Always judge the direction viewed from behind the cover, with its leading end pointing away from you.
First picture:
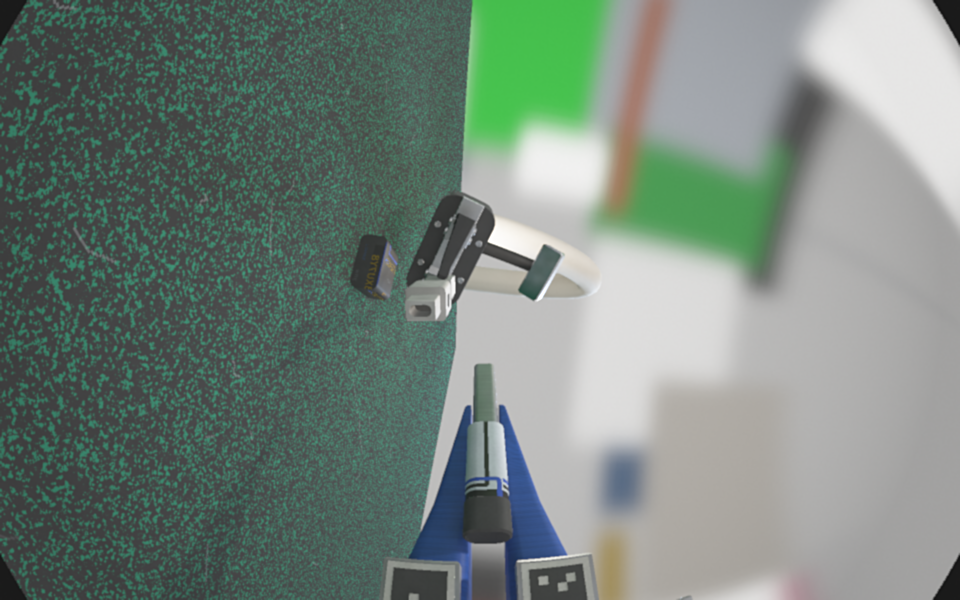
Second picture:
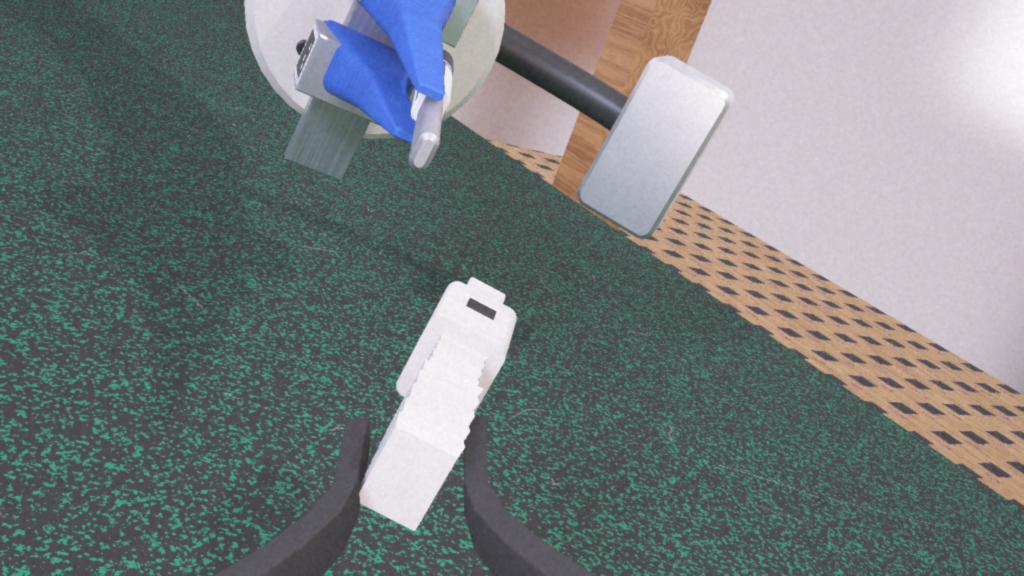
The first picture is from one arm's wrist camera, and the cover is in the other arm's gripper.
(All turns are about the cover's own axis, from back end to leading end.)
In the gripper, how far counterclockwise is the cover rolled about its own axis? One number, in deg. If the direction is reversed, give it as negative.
-27
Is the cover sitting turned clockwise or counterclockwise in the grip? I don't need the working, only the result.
clockwise
